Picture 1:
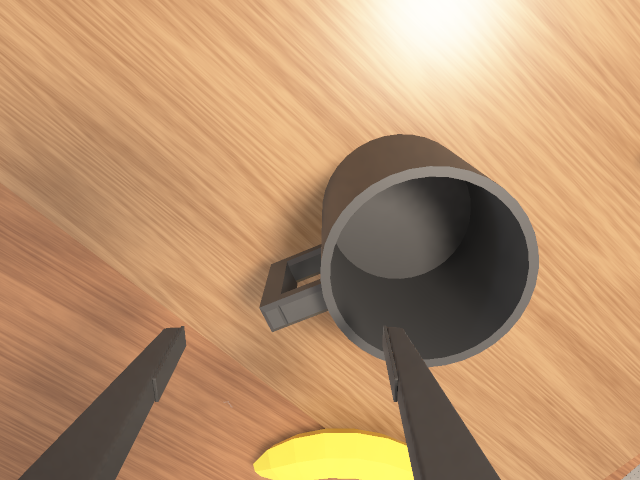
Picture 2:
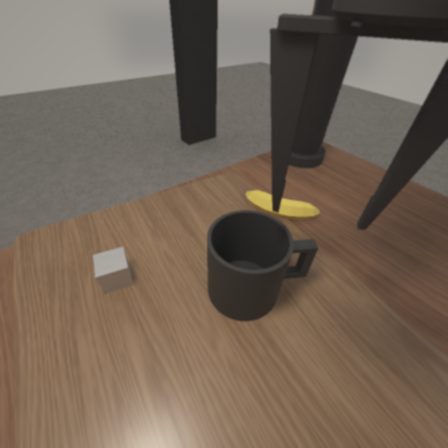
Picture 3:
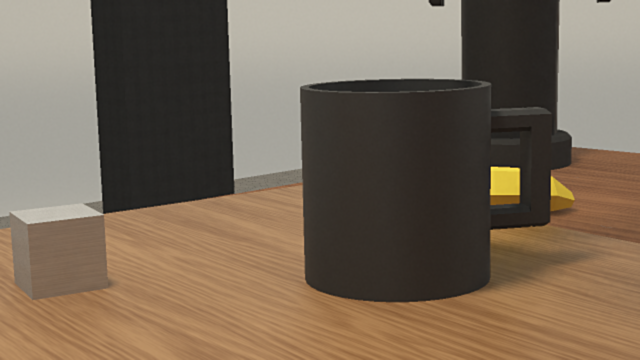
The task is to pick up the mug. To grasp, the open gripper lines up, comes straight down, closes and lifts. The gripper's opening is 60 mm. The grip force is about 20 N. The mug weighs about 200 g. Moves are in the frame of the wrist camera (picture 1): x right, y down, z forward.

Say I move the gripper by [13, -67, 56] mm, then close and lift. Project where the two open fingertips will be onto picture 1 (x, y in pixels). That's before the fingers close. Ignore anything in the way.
[251, 148] and [396, 147]

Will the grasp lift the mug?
No

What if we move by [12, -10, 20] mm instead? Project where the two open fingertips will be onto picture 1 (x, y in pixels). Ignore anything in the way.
[235, 294] and [410, 294]

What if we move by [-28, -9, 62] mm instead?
[159, 287] and [299, 287]

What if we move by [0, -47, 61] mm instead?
[223, 198] and [364, 197]

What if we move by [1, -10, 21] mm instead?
[205, 295] and [378, 294]
